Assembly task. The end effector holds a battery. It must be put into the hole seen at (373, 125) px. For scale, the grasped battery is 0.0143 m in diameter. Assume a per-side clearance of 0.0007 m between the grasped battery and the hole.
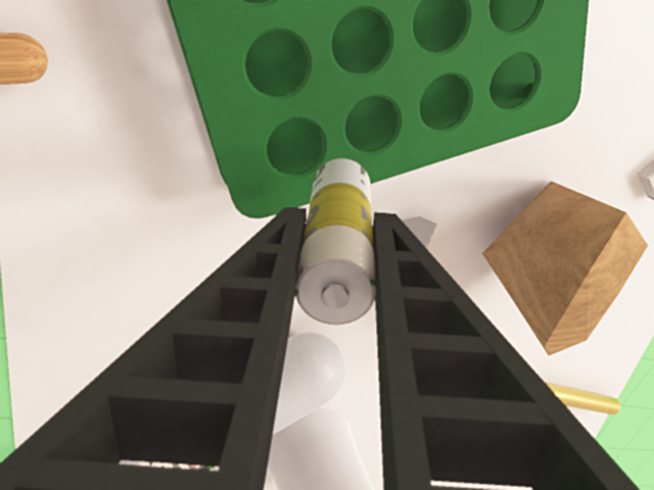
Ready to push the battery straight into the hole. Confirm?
Not yet. Swing the battery's rear end 21.3° right and 2.4° toward the bottom of the picture, pivoting on its tip. Move the battery 13.8 mm right and 9.8 mm toward the top of the picture. Then guide it straight in.
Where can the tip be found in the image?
(341, 184)
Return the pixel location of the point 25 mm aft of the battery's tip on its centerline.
(339, 229)
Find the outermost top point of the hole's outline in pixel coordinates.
(374, 97)
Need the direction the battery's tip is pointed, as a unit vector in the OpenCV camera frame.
[0.05, -0.48, 0.88]
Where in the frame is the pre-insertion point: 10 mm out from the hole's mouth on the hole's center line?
(388, 137)
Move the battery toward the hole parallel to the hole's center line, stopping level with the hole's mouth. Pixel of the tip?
(325, 165)
